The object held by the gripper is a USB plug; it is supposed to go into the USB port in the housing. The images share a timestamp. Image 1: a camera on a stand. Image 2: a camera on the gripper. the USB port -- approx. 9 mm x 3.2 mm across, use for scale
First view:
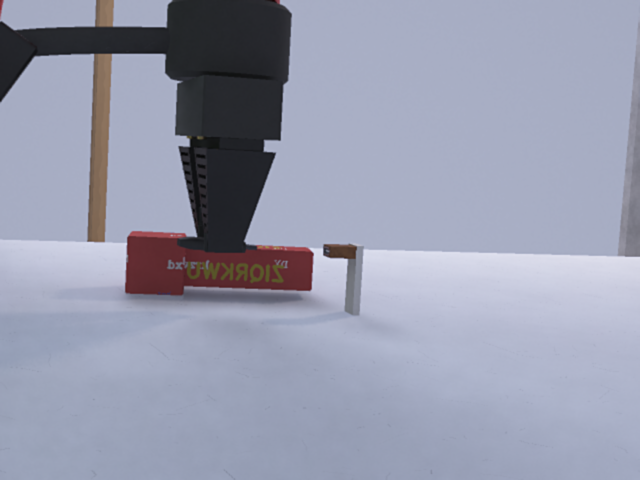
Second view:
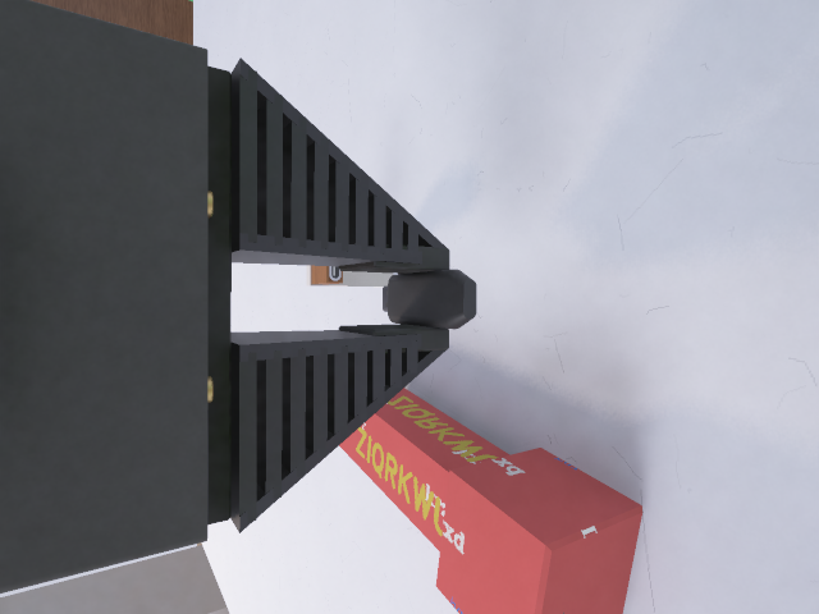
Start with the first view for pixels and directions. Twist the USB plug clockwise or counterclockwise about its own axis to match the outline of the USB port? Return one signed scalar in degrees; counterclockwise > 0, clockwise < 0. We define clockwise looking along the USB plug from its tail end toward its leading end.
0
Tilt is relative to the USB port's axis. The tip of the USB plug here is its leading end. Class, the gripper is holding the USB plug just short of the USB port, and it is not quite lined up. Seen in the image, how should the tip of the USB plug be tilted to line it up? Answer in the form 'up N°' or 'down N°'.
up 2°
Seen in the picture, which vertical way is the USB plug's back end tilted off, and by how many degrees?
Up, 2°
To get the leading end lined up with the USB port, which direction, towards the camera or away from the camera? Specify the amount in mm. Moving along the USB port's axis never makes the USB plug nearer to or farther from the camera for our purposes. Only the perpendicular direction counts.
12 mm towards
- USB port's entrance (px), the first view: (326, 251)
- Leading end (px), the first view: (255, 247)
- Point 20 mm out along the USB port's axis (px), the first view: (291, 250)
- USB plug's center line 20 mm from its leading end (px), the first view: (220, 245)
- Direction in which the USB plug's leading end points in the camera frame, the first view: [0.95, 0.07, 0.31]
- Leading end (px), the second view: (385, 298)
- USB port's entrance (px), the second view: (335, 266)
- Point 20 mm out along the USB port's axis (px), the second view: (359, 263)
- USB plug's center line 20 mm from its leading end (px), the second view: (418, 299)
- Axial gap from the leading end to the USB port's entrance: 38 mm
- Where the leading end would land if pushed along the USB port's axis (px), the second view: (336, 298)
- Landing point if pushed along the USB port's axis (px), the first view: (319, 249)
